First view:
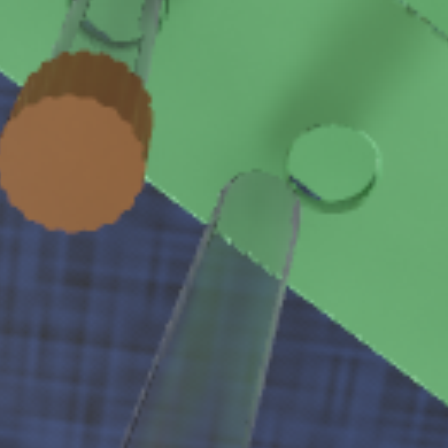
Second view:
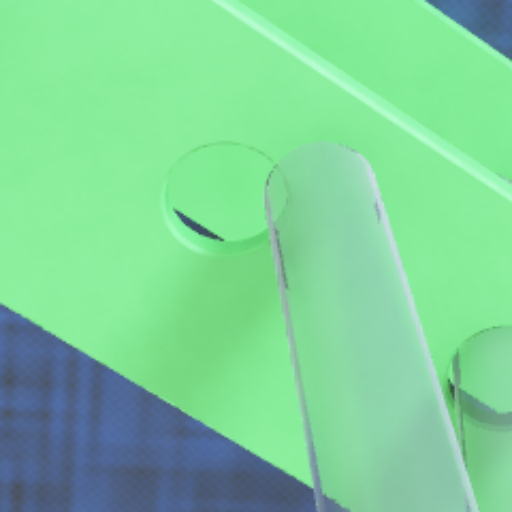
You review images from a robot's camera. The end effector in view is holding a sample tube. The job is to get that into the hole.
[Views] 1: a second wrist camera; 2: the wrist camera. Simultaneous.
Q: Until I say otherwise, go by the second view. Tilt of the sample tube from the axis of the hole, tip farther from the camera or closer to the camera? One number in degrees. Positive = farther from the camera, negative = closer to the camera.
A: -0.8
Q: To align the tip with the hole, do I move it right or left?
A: Left
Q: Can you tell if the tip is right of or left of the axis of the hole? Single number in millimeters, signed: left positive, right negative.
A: -7.5
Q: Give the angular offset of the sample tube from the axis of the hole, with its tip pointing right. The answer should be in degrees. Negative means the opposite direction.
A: -8.6
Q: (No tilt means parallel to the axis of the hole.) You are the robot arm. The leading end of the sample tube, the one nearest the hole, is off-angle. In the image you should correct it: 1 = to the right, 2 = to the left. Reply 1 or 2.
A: 1
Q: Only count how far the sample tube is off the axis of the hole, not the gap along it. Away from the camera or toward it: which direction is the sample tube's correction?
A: Away from the camera.
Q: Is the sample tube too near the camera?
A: Yes
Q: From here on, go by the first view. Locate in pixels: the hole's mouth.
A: [333, 168]
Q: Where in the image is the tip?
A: [260, 207]
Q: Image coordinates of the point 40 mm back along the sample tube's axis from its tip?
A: [194, 420]
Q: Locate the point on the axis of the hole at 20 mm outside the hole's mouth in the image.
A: [348, 258]
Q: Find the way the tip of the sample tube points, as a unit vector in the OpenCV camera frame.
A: [0.19, -0.23, 0.95]
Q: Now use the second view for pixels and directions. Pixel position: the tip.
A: [319, 187]
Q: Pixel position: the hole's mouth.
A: [225, 200]
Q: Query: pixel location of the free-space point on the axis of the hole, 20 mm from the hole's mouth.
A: [202, 329]
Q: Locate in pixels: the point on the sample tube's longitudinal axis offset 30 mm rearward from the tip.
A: [372, 409]
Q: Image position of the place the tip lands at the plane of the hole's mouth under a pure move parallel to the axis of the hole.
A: [320, 165]
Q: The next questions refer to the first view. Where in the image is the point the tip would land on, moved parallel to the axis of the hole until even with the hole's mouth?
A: [259, 191]
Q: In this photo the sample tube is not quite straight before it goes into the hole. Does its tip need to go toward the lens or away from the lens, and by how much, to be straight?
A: Toward the lens, 3.2°
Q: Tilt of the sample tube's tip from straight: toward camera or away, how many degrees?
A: Away, 3.2°
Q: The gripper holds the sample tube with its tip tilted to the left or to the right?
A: The tip is tilted to the right.
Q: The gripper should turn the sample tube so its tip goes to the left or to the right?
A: So the tip goes to the left.
